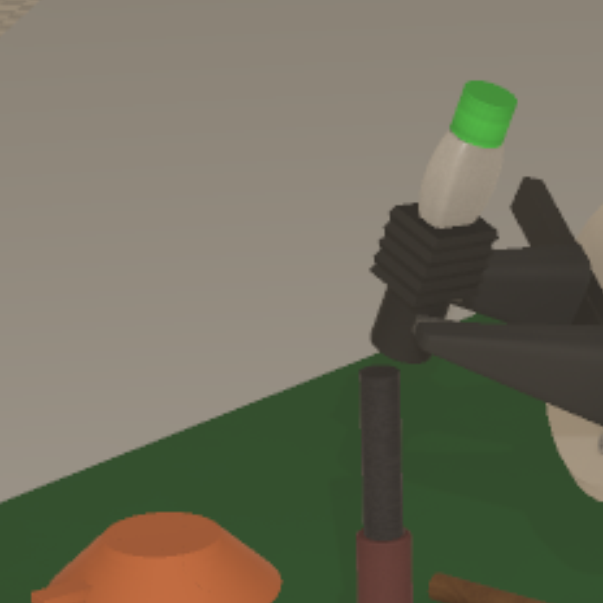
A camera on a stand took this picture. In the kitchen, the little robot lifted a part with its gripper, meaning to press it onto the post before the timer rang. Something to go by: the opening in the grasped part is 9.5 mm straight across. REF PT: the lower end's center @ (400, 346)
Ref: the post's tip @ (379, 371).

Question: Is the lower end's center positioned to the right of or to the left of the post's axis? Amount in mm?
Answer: right, 4.8 mm

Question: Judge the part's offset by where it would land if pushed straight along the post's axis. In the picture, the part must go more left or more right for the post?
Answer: More left

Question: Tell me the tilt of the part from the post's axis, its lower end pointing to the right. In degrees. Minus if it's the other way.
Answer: -19

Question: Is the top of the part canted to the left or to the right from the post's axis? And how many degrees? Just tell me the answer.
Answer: right, 19 degrees

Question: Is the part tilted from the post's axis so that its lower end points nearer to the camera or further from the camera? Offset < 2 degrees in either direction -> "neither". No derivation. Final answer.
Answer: further

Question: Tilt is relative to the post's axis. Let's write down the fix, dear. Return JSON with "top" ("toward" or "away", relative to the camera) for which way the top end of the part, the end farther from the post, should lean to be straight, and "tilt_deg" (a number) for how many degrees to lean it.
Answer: {"top": "away", "tilt_deg": 11}
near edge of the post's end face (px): (379, 378)
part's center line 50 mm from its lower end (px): (469, 154)
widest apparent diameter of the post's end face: 40 px
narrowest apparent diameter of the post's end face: 13 px
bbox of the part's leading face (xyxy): [369, 328, 431, 364]
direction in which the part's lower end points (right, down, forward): [-0.29, 0.87, 0.39]
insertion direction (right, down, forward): [0.03, 0.98, 0.22]
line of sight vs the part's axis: 62 degrees
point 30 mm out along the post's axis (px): (376, 242)
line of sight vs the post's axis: 71 degrees
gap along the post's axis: 5.3 mm
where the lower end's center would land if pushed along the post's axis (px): (400, 368)
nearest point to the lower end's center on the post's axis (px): (378, 348)
